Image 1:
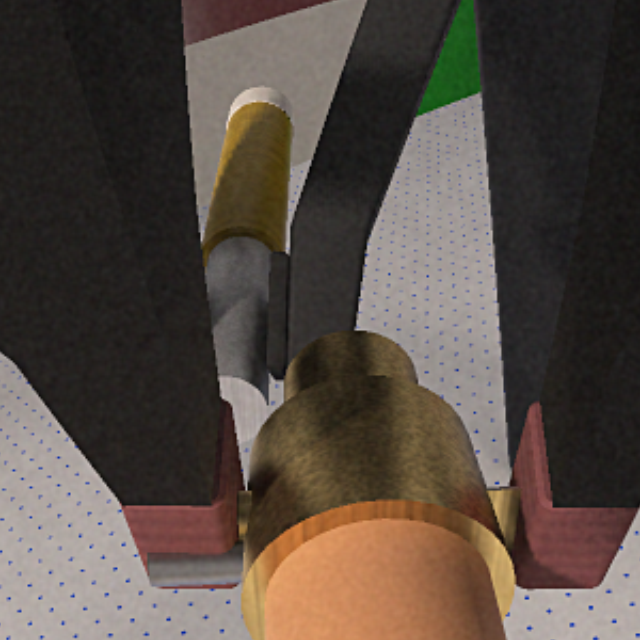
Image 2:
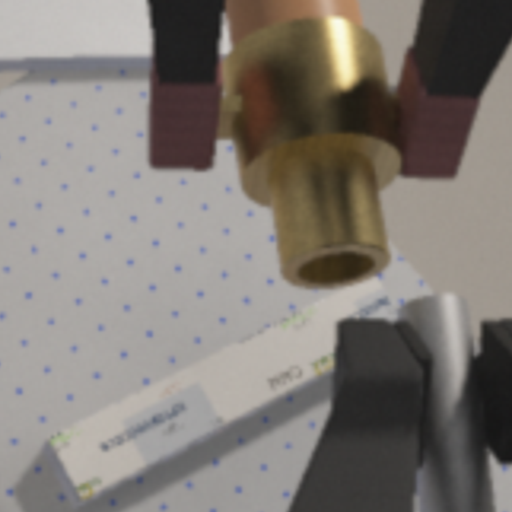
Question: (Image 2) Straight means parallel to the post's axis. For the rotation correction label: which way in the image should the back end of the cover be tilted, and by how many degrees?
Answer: Right, 2°
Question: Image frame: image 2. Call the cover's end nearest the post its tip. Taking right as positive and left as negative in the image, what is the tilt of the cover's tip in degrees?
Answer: 2°
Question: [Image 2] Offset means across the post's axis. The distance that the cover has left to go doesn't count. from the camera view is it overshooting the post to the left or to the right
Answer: to the left
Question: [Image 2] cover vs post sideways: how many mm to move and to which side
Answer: 12.4 mm, right
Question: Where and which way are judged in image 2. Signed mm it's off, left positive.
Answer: 12.4 mm
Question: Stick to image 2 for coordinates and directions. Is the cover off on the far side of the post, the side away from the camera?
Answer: No
